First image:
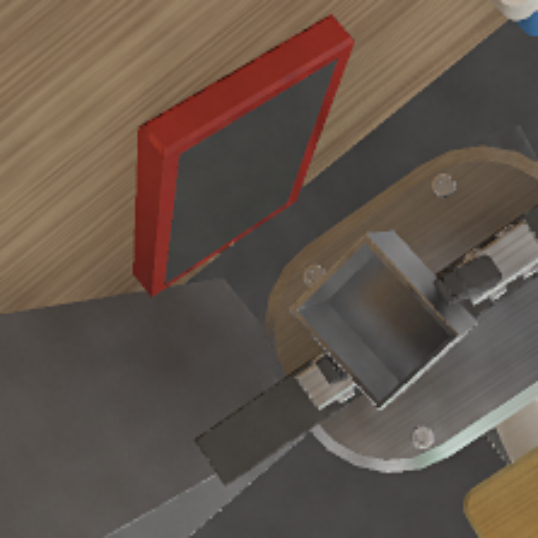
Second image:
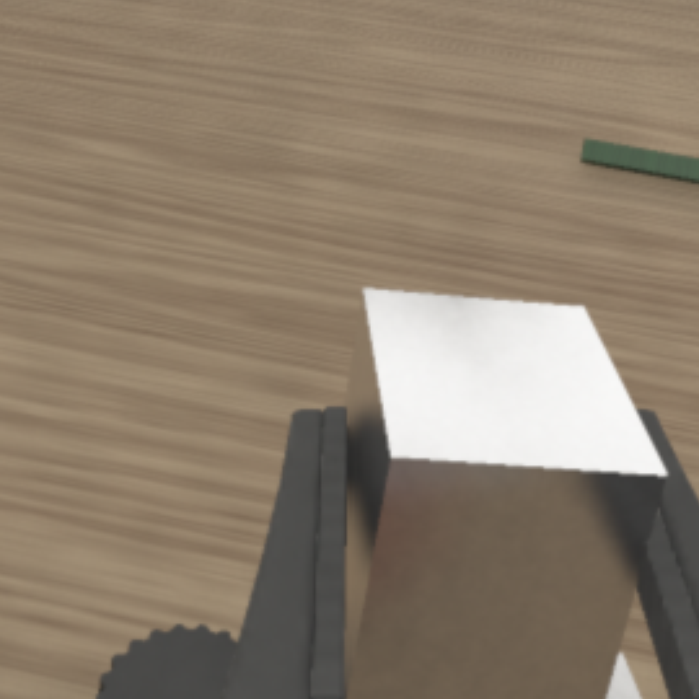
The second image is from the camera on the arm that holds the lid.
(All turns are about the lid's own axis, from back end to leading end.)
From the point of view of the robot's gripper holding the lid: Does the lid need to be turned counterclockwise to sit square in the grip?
Yes
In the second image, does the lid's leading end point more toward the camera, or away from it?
Away
